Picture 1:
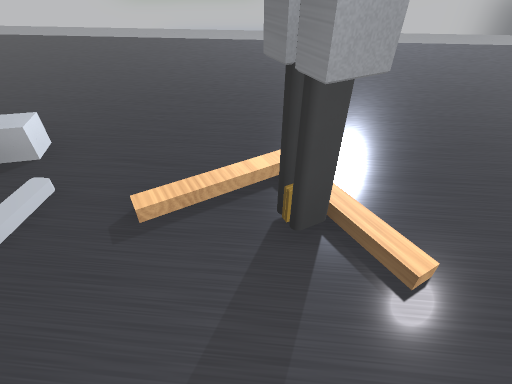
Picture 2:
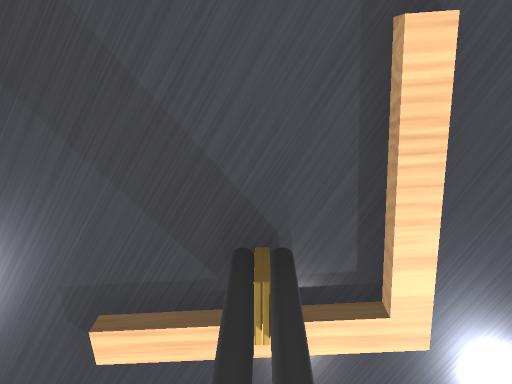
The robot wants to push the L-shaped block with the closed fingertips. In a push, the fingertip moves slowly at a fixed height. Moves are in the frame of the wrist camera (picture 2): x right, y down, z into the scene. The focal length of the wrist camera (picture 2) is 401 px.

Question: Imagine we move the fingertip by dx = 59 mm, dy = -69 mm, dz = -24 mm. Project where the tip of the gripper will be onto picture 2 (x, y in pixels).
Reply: [458, 64]

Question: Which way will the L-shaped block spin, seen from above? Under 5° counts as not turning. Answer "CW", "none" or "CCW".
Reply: CW

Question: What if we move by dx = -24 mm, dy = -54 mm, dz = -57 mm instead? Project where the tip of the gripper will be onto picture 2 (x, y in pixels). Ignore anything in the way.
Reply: [155, 85]
